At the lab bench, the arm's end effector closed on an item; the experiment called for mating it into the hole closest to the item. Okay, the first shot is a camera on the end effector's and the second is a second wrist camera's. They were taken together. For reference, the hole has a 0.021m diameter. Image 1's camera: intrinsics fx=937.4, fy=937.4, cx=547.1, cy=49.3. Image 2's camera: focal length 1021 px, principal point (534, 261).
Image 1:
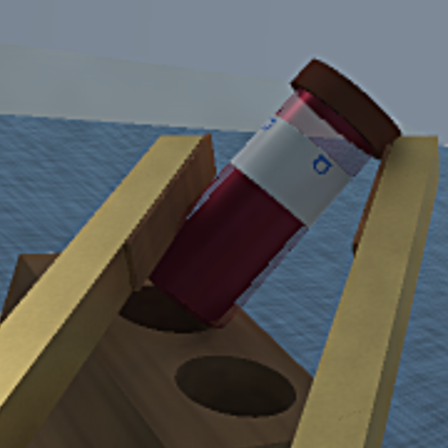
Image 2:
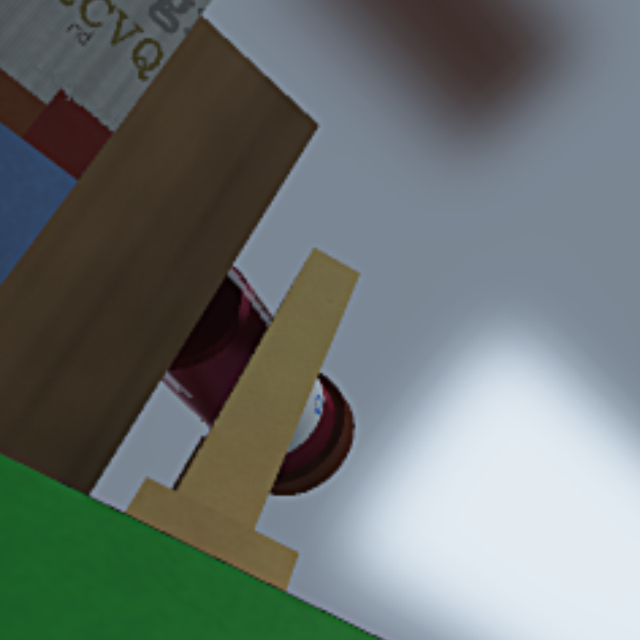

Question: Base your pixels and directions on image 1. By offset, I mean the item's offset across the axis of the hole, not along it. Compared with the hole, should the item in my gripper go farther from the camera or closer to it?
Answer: It should go farther from the camera.
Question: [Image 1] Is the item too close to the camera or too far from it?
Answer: Too close
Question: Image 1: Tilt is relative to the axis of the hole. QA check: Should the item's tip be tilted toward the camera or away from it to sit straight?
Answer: The tip should be tilted 16.7° away from the camera.
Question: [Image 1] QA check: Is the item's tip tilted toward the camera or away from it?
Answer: The tip is tilted 16.7° toward the camera.
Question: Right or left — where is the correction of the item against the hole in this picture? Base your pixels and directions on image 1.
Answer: Left
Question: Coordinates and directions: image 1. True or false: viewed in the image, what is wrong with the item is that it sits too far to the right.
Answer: True
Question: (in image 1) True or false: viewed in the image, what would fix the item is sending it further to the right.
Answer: False
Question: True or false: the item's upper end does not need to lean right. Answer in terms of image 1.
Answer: true
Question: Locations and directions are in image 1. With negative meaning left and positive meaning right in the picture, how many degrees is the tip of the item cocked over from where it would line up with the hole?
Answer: -25.7°
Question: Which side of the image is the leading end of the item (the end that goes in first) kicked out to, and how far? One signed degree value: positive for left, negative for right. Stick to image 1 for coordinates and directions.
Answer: 25.7°
